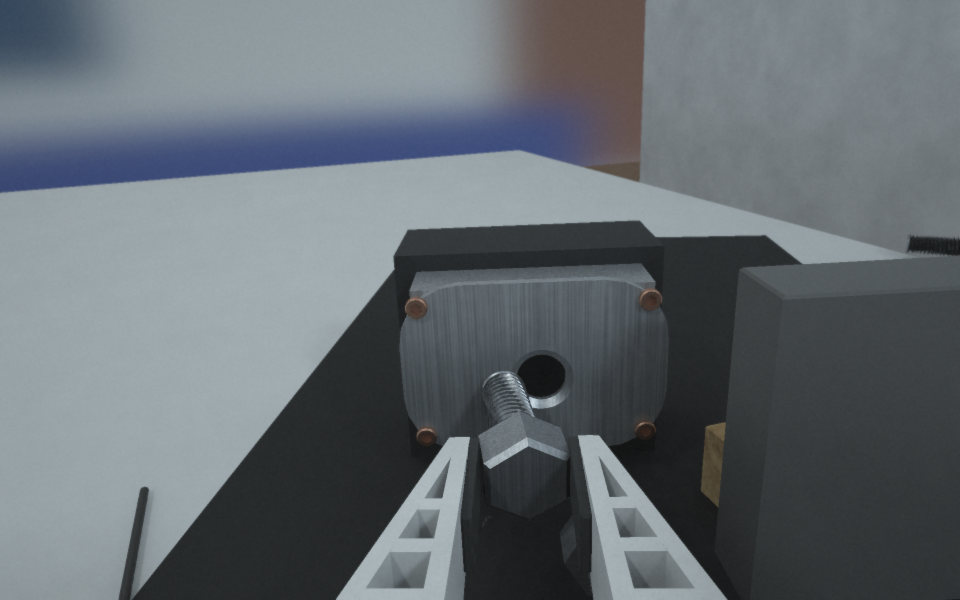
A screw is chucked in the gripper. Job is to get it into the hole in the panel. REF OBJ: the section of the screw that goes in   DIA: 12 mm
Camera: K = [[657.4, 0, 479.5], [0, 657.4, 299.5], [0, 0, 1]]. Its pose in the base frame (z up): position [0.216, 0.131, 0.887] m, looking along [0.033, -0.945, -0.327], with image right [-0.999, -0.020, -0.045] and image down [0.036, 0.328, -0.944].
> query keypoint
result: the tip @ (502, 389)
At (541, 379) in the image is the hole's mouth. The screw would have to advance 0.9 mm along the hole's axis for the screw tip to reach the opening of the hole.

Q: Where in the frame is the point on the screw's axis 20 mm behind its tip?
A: (514, 429)
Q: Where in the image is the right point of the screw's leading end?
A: (523, 386)
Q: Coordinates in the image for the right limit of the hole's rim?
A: (566, 377)
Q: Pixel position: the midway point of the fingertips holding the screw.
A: (524, 461)
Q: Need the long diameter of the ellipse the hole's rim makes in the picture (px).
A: 50 px
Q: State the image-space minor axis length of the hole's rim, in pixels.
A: 45 px
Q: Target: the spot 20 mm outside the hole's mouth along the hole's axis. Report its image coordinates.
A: (547, 416)
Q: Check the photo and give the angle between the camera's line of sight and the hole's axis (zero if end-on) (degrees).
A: 26.3°
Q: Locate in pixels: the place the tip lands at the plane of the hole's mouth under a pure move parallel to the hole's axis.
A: (502, 387)
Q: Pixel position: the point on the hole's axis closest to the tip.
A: (542, 381)
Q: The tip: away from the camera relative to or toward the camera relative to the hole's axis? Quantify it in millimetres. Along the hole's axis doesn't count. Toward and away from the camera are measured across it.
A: away, 1.4 mm
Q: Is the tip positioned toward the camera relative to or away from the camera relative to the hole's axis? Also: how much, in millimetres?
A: away, 1.4 mm
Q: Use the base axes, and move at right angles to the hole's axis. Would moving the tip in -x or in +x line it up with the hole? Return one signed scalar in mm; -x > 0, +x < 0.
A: +10.6
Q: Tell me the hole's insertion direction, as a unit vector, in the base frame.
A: [0.00, -1.00, 0.00]
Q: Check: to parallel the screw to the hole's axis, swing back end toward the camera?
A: yes
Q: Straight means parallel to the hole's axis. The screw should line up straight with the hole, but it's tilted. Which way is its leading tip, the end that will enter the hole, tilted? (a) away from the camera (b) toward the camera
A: b
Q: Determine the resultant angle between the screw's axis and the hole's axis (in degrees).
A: 7.5°
